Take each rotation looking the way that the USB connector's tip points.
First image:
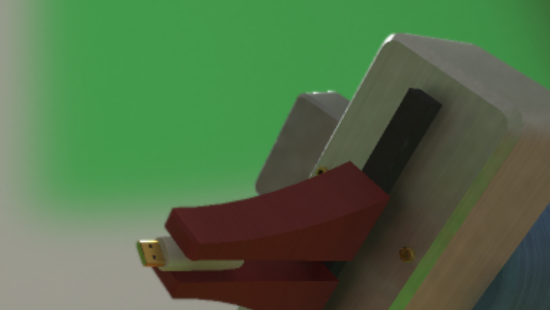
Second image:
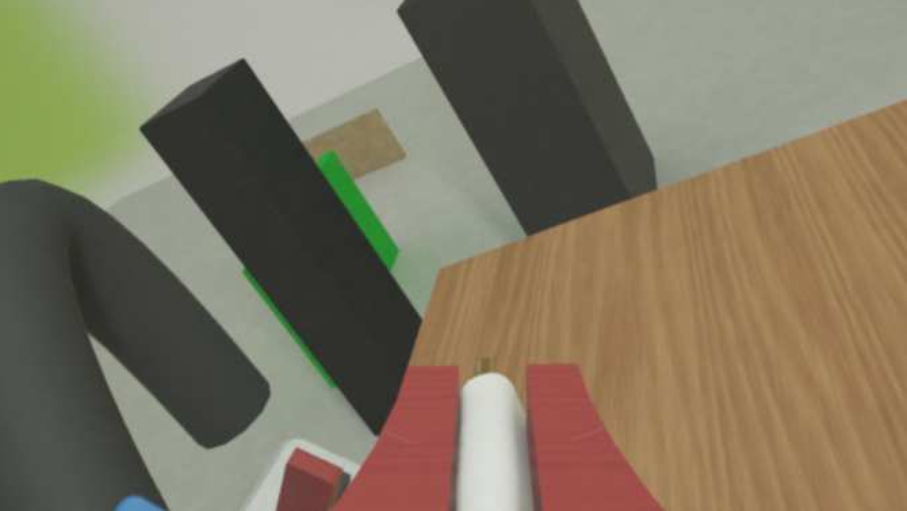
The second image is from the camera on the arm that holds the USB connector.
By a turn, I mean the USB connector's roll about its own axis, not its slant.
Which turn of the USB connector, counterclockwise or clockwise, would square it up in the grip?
Clockwise
